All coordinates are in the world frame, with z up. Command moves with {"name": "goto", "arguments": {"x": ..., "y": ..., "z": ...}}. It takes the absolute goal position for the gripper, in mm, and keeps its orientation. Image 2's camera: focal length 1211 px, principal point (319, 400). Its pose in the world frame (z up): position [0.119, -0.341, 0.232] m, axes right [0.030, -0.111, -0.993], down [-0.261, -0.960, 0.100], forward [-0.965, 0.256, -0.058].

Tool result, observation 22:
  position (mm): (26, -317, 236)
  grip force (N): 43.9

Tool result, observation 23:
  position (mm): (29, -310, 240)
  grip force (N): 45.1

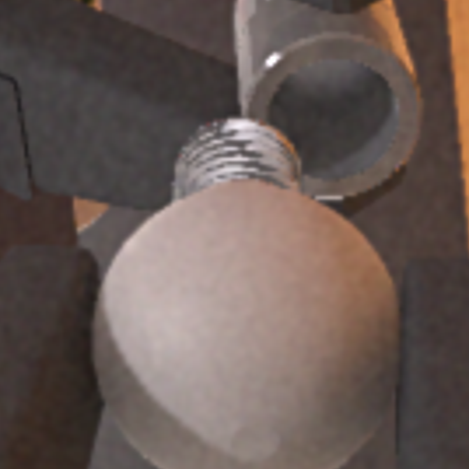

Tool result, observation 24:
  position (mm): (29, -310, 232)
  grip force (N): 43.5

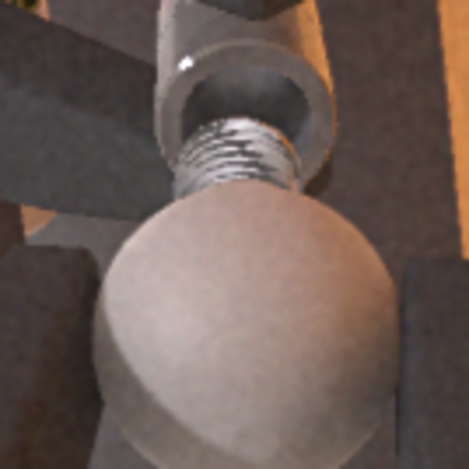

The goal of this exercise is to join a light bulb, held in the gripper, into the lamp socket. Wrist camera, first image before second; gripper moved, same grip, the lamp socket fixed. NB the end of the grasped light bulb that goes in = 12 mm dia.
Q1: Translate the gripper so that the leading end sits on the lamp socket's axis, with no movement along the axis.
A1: {"name": "goto", "arguments": {"x": 30, "y": -309, "z": 231}}

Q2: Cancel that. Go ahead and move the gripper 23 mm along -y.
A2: {"name": "goto", "arguments": {"x": 29, "y": -333, "z": 232}}
